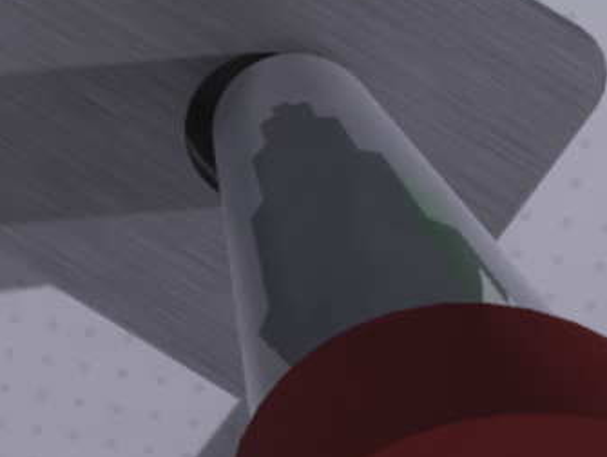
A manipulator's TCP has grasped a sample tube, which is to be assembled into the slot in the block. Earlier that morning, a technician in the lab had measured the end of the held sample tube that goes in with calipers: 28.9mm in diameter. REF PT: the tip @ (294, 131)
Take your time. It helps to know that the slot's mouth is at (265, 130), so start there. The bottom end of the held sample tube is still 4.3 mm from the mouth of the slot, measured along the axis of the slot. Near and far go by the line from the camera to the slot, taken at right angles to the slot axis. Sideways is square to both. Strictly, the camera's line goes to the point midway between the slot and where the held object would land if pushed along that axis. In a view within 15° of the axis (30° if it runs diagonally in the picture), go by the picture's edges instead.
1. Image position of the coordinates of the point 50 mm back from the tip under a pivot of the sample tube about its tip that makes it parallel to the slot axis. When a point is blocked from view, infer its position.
(365, 247)

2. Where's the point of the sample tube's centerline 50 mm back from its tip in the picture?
(339, 232)

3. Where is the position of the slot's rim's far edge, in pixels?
(303, 198)

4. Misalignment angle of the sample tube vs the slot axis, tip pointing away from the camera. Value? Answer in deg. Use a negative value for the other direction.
4

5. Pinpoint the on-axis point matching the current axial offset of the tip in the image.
(269, 137)

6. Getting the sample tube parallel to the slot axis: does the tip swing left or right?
left

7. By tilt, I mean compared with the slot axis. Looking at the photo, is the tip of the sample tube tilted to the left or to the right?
To the right.

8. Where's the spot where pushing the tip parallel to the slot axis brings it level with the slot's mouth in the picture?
(290, 124)
